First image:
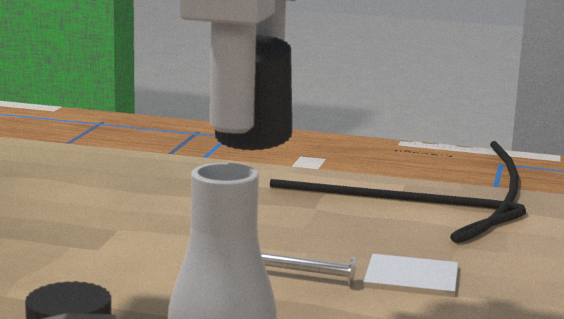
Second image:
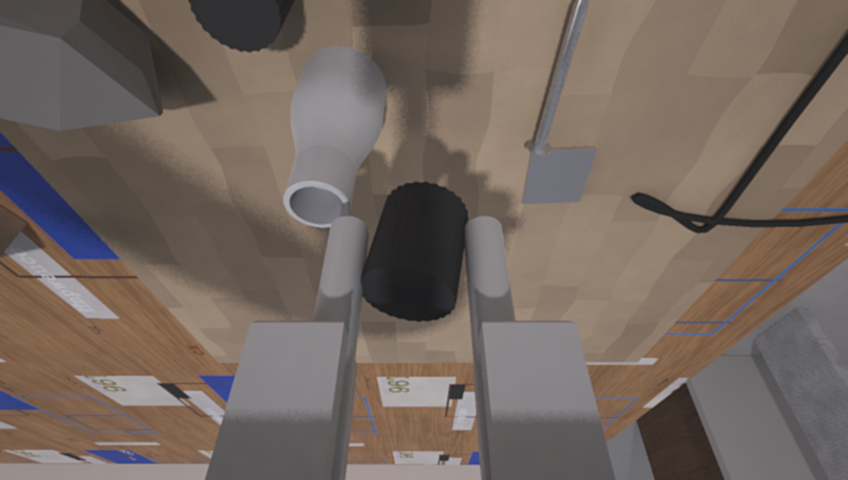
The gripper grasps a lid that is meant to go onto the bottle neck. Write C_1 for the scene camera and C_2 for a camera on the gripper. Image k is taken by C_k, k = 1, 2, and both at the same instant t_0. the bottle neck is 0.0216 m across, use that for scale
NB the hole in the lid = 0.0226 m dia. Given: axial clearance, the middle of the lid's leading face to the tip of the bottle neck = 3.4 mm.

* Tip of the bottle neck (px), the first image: (225, 172)
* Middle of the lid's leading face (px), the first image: (253, 133)
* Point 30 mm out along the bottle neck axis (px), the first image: (226, 80)
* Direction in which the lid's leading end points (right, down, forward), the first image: [0.02, 0.90, 0.44]
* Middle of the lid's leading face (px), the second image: (426, 213)
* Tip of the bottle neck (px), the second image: (317, 206)
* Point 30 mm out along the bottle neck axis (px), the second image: (299, 283)
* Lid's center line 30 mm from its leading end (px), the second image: (408, 291)
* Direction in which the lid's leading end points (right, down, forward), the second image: [0.17, -0.76, 0.63]
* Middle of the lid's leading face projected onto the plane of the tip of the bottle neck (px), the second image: (426, 205)
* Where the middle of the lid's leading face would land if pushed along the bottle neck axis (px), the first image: (253, 143)

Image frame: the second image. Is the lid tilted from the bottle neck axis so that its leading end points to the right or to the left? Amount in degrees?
Right, 10°

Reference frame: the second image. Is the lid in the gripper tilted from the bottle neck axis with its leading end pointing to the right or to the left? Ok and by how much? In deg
Right, 10°

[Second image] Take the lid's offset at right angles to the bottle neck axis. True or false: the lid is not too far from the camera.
True

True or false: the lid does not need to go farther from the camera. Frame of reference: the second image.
False

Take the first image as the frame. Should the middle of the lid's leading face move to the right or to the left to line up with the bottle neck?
Left

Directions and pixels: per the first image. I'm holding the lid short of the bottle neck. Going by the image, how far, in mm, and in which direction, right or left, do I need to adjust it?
9.3 mm, left

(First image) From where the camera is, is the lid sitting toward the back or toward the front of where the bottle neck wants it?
back

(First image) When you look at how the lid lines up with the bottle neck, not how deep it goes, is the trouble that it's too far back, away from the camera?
Yes
